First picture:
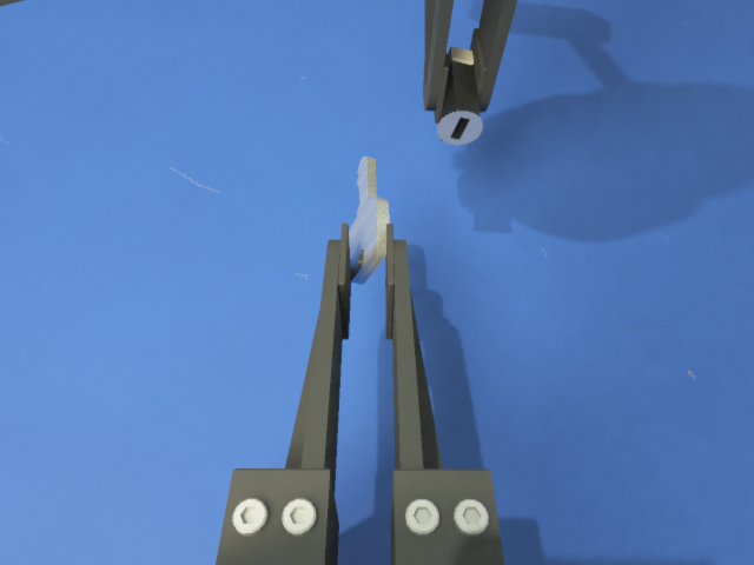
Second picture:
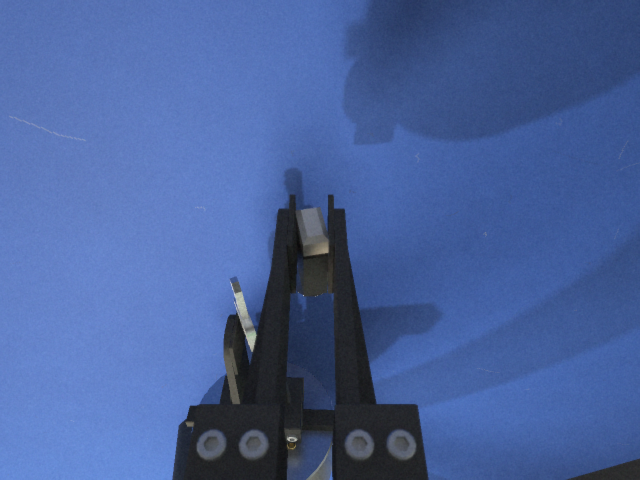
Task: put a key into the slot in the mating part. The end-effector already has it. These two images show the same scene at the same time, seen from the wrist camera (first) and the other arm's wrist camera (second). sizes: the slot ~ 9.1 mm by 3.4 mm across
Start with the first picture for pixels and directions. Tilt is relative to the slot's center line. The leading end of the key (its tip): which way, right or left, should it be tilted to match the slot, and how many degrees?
Right, 3°
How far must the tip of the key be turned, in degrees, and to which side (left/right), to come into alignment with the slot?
3 degrees, right
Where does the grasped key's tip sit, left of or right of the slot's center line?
left
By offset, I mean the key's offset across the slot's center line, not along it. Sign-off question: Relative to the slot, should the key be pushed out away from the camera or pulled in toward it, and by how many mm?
In toward the camera, 2 mm
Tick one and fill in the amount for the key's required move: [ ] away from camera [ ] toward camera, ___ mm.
Toward camera, 2 mm
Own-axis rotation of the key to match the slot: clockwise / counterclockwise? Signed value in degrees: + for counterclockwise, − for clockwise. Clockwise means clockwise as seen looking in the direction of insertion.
12
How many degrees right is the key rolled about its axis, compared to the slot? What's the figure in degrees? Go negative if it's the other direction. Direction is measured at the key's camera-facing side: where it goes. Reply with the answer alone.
12
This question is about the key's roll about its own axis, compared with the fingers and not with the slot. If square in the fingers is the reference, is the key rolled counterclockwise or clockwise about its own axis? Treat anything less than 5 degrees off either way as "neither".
clockwise
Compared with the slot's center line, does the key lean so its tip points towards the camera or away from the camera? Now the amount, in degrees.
away, 4 degrees
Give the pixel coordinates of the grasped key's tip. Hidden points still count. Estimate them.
[365, 160]
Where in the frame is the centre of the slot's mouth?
[459, 128]
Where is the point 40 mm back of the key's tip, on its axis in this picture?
[367, 261]
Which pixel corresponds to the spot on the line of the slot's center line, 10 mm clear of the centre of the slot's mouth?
[461, 151]
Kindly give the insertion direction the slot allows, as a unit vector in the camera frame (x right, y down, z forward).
[0.02, -0.87, 0.50]
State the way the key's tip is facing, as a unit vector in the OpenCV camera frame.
[-0.02, -0.83, 0.56]
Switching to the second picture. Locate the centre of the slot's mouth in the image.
[311, 278]
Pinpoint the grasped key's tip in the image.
[233, 279]
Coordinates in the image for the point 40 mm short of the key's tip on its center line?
[248, 331]
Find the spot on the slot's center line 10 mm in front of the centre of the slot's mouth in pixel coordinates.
[311, 292]
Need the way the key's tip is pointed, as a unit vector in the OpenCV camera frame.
[-0.02, -0.65, -0.76]
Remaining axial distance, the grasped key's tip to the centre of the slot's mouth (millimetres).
10 mm
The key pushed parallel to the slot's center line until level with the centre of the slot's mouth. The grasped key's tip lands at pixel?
[230, 265]
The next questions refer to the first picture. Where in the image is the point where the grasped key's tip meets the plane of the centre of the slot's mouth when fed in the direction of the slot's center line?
[366, 137]
